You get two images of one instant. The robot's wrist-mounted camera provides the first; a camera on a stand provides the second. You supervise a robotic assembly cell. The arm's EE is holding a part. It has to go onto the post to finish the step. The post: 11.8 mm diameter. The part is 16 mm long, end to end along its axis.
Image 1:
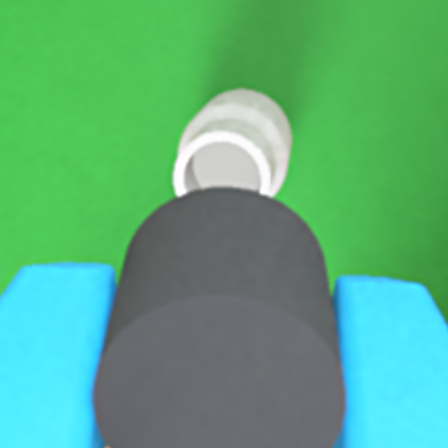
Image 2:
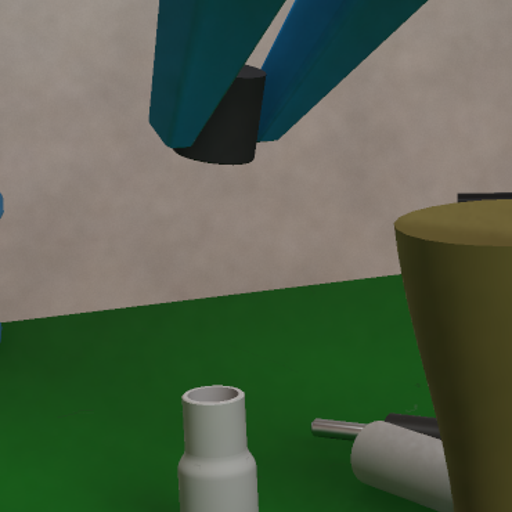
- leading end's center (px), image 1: (225, 279)
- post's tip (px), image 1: (222, 180)
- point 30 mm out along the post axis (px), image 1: (189, 246)
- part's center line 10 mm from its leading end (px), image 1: (222, 350)
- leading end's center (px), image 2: (213, 154)
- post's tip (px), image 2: (213, 394)
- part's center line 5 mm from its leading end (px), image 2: (216, 128)
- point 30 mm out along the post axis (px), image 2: (204, 237)
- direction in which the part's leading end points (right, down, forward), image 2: [-0.12, 0.96, 0.25]
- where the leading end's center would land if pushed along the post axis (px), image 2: (225, 386)
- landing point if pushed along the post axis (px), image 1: (261, 167)
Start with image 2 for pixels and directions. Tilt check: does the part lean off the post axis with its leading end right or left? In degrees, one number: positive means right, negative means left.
-10
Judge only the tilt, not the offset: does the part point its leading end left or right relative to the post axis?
left
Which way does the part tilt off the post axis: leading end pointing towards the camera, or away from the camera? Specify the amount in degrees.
away, 5 degrees
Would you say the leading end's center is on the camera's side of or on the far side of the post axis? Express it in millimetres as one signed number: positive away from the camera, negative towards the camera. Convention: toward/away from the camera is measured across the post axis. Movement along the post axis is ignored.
+4.5
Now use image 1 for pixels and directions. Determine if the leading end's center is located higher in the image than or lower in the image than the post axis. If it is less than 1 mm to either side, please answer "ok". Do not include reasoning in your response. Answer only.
higher
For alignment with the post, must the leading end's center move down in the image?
yes
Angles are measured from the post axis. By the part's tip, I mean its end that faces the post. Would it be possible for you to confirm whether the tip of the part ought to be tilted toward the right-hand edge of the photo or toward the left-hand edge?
It ought to be tilted toward the right-hand edge.
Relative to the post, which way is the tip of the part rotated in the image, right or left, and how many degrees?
Left, 4 degrees
